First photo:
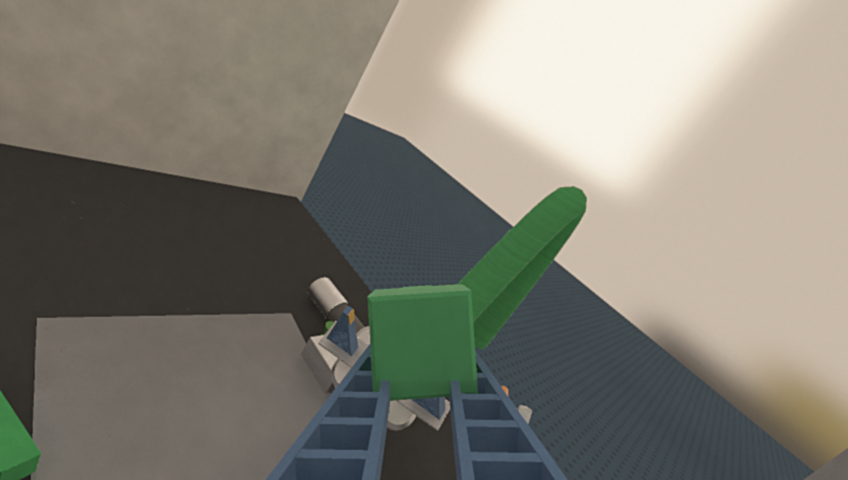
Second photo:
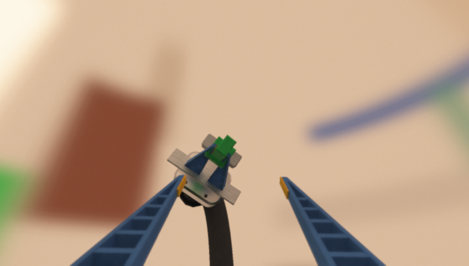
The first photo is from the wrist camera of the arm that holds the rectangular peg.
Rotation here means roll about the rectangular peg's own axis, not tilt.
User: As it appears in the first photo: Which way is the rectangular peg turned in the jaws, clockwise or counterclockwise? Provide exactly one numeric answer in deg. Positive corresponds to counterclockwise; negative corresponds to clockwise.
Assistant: 5
